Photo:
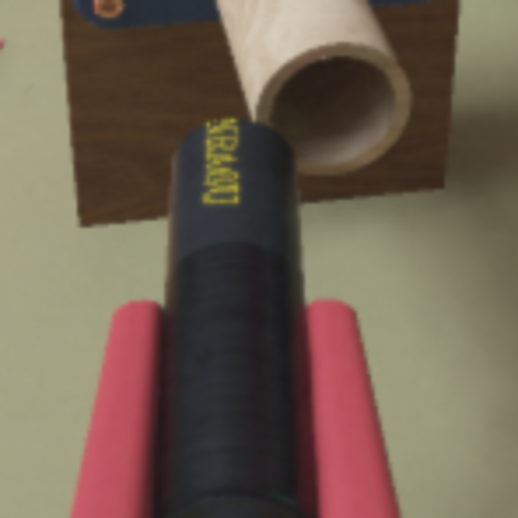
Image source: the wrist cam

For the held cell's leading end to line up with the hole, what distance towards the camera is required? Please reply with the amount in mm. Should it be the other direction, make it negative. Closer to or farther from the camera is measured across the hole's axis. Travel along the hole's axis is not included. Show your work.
Tip at [234, 166], hole at [333, 111]
Gap along the axis ≈ 2.4 mm
Pushed straight in, it lands at [230, 154]
Its miss has a component of 9.1 px farther from the camera
Scale that way ≈ 6.96 px/mm
Offset = 9.1 / 6.96 = 1.3 mm
Answer: 1.3
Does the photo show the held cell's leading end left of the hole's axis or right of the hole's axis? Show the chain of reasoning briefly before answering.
Tip at [234, 166], hole at [333, 111]
Gap along the axis ≈ 2.4 mm
Pushed straight in, it lands at [230, 154]
Its miss has a component of 111.0 px left
Scale that way ≈ 8.67 px/mm
Offset = 111.0 / 8.67 = 12.8 mm
Answer: left
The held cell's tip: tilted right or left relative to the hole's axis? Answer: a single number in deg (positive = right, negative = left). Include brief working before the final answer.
Tip at [234, 166]
30 mm back along its center line: [234, 365]
If it were straight, that would be at [284, 353]
The difference has a component of 50.8 px left
At about 10.47 px/mm, that's 50.8 / 10.47 = 4.9 mm
Its tail end leans asin(4.9 / 30) = 9° that way, so its tip points right
Answer: 9
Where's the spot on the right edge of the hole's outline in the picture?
[394, 90]
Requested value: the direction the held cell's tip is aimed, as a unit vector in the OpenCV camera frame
[-0.01, -0.54, 0.84]
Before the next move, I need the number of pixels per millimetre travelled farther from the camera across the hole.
7.0
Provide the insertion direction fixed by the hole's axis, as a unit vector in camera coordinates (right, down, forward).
[-0.16, -0.50, 0.85]
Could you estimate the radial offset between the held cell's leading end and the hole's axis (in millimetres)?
12.9 mm
